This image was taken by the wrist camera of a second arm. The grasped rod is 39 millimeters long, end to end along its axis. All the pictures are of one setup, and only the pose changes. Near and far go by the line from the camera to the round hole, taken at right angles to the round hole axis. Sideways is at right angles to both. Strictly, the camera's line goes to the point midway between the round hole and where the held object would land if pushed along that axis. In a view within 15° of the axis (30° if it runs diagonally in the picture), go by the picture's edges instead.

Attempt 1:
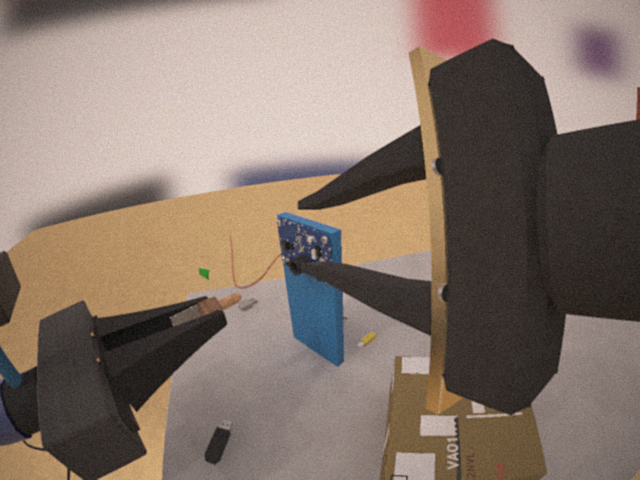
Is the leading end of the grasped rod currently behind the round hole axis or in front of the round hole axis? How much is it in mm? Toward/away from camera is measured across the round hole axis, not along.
0.0 mm
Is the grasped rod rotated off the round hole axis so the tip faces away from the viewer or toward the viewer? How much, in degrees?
0°
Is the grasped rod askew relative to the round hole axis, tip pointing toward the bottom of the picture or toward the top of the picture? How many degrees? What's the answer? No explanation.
0°
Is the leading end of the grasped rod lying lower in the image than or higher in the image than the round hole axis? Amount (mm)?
0.0 mm
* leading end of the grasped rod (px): [240, 295]
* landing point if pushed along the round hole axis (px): [293, 267]

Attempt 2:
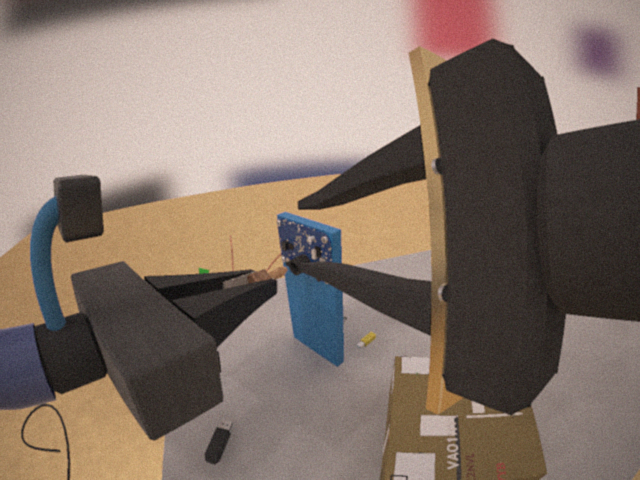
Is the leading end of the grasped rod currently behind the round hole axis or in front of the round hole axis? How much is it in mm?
behind, 1.1 mm
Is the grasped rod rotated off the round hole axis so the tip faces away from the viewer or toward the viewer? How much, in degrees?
0°
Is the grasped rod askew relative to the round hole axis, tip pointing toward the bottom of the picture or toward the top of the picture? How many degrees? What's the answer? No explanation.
0°
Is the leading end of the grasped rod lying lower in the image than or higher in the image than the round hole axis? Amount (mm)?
higher, 2.5 mm
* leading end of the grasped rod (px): [286, 269]
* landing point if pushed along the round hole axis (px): [292, 265]

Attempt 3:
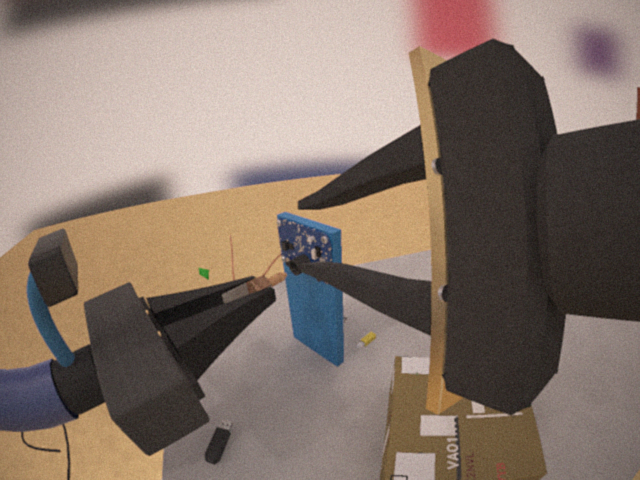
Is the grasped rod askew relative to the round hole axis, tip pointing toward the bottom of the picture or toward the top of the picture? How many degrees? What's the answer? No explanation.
up, 1°
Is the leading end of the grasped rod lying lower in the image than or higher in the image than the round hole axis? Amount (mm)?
lower, 1.6 mm
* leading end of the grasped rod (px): [285, 274]
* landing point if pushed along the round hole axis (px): [294, 269]

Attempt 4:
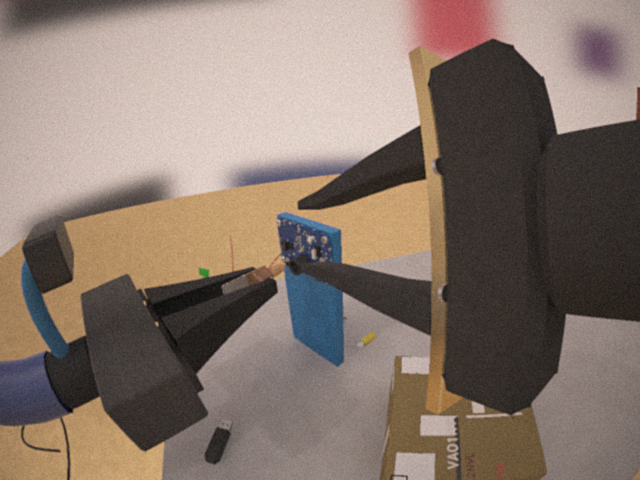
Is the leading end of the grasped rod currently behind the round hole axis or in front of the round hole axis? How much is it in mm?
in front, 4.6 mm
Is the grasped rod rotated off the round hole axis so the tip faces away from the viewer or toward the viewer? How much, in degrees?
away, 6°
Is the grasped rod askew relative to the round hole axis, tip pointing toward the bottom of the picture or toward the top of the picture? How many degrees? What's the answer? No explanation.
up, 4°
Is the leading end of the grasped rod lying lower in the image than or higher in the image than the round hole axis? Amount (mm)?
higher, 6.7 mm
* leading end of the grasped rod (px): [284, 264]
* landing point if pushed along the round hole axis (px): [292, 260]

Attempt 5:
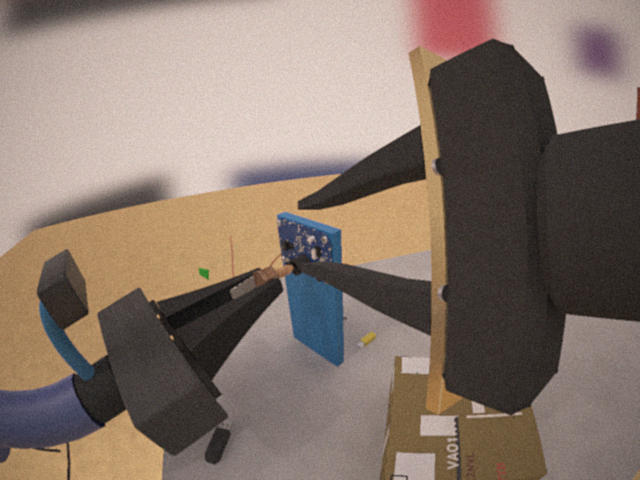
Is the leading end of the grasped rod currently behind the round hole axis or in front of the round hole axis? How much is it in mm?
in front, 0.9 mm
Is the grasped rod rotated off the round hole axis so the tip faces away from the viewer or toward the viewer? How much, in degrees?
away, 2°
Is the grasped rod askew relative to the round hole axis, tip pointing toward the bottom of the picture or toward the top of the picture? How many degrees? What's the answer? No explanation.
down, 2°
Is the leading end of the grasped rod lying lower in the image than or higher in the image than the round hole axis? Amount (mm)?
higher, 1.2 mm
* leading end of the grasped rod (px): [292, 267]
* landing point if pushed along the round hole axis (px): [293, 266]

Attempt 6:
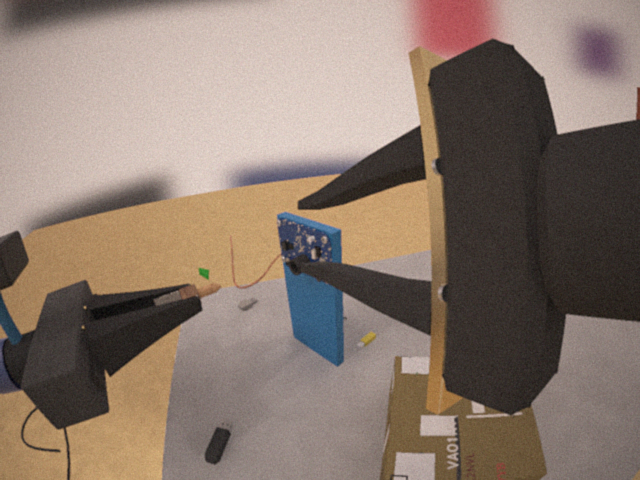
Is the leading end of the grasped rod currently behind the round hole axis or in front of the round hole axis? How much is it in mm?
behind, 24.2 mm
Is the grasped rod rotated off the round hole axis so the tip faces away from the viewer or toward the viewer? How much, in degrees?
toward, 6°
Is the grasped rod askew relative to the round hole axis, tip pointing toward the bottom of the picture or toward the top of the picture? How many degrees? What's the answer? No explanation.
down, 5°
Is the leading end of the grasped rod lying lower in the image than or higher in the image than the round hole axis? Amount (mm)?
higher, 16.4 mm
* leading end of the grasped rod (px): [220, 285]
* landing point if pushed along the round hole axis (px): [275, 258]

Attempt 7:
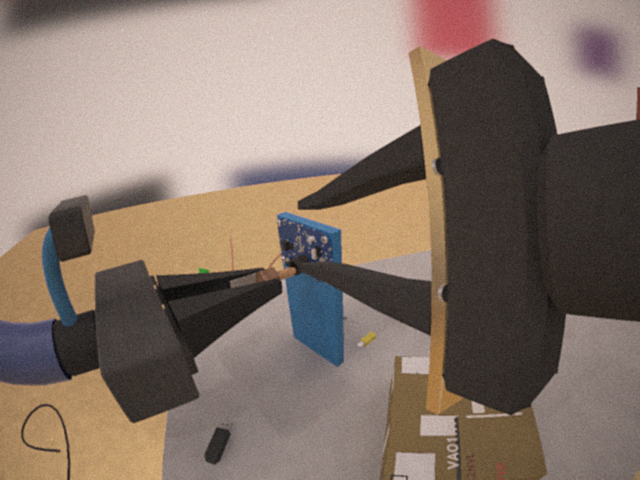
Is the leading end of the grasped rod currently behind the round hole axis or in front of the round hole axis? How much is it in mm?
in front, 0.4 mm
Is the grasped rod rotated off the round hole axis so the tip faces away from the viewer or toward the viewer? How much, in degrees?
toward, 1°
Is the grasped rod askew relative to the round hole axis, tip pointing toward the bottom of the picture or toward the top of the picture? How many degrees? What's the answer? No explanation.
down, 7°
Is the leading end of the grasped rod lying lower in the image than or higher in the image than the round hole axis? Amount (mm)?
lower, 2.6 mm
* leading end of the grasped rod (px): [294, 270]
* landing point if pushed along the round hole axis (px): [295, 270]

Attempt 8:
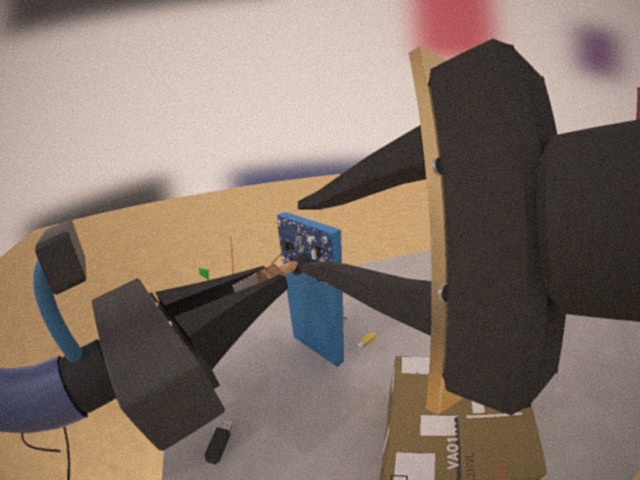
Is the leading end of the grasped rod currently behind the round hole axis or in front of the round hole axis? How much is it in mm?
in front, 9.6 mm
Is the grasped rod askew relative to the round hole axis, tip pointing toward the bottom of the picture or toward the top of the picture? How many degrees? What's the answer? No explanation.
up, 1°
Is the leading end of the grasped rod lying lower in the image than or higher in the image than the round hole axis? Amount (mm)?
higher, 2.8 mm
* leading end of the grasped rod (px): [296, 263]
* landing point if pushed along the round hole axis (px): [297, 262]
